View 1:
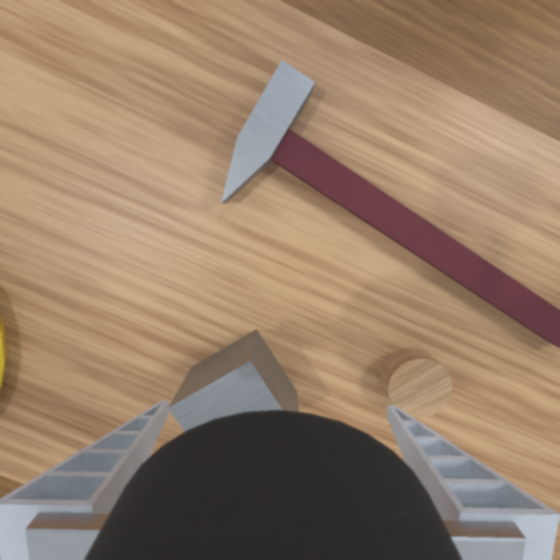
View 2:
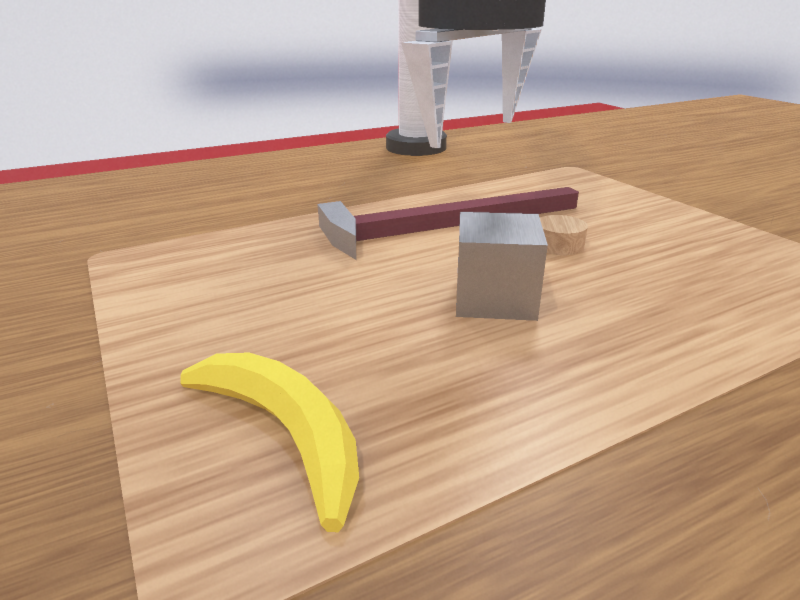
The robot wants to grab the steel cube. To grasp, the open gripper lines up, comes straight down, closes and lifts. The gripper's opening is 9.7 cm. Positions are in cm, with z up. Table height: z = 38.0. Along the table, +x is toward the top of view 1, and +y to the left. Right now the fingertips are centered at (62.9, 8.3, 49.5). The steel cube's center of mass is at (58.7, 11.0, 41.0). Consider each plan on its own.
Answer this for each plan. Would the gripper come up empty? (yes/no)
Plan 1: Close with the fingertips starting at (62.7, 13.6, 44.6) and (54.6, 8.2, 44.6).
yes
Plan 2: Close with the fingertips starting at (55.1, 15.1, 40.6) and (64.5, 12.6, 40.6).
yes
